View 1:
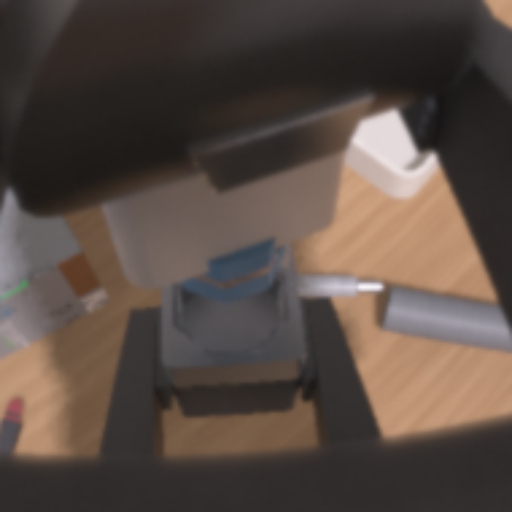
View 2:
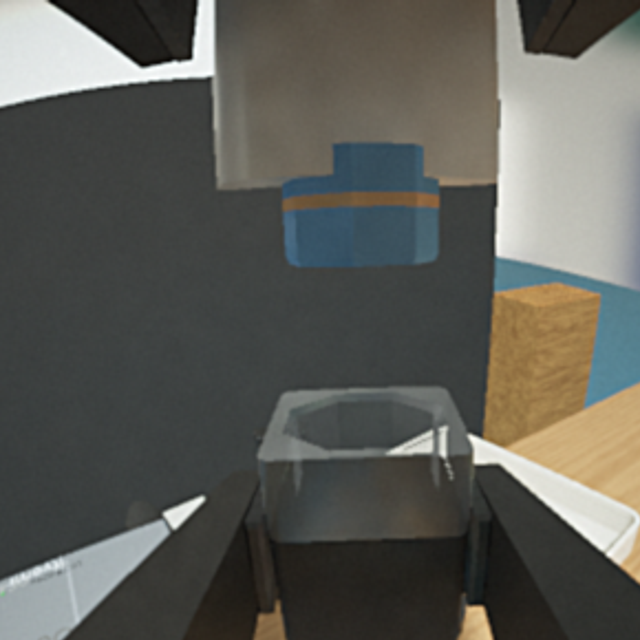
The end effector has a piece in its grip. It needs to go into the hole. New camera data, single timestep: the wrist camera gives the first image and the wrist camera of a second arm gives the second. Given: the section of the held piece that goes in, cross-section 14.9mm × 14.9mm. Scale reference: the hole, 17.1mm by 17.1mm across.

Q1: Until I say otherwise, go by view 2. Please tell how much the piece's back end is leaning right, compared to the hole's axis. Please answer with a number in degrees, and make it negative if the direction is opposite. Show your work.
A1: Tip at (361, 260)
20 mm back along its center line: (357, 80)
If it were straight, that would be at (357, 80)
The difference has a component of 0.0 px right
At about 9.95 px/mm, that's 0.0 / 9.95 = 0.0 mm
Its back end leans asin(0.0 / 20) = 0° that way
=> 0
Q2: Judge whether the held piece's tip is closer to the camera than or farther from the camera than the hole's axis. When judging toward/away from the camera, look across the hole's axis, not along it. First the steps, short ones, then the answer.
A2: View 2: tip at (361, 260), hole at (365, 417)
View 1: tip at (227, 255), hole at (230, 300)
Let g be the gap along the axis, d the offset away from view 2's camera, and s the offset to the right in view 2
s ≈ 0.0 mm
In view 2 it looks 16.9 mm out along the axis: 0.94 g + 0.35 d = 16.9
In view 1 it looks 6.5 mm out along the axis: 0.43 g + 0.9 d = 6.5
Solving: g = 18.6 mm, d = -1.7 mm
=> closer
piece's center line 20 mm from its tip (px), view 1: (221, 171)
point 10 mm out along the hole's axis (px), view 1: (228, 273)
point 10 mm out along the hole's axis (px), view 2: (362, 335)
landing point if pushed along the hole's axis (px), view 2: (365, 422)
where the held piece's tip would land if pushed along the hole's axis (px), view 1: (231, 309)
